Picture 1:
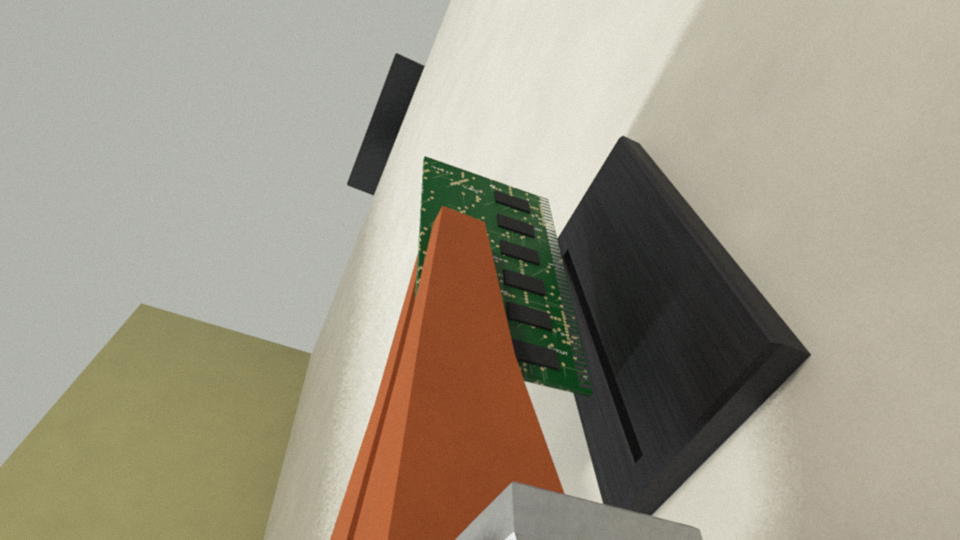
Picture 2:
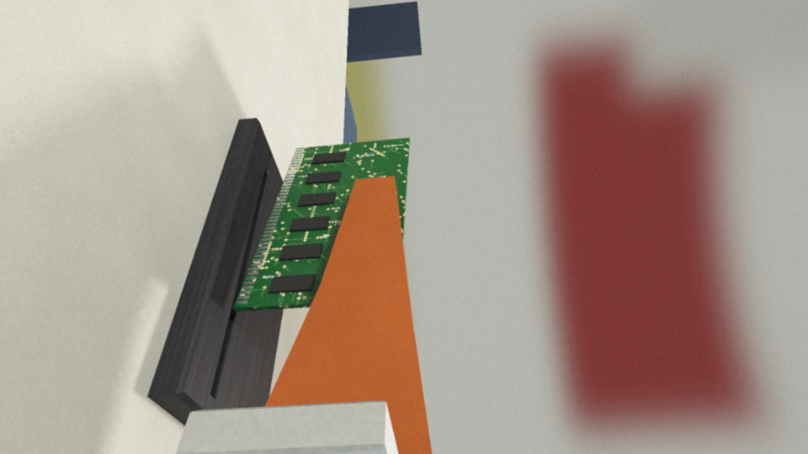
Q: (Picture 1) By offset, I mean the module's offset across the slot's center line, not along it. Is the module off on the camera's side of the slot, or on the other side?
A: the other side
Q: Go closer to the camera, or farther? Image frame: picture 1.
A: Closer.
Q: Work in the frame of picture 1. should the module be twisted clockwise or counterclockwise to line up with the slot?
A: counterclockwise
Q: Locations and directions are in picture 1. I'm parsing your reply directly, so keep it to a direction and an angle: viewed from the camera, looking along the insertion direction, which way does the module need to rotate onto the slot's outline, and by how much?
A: counterclockwise 8°
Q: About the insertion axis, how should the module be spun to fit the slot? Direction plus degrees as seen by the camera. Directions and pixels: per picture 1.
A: CCW 8°
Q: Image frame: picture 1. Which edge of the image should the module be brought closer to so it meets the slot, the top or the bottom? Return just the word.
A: bottom
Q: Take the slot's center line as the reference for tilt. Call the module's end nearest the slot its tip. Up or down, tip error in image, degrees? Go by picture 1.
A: Up 3°
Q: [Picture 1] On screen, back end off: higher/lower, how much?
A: Lower, 3°
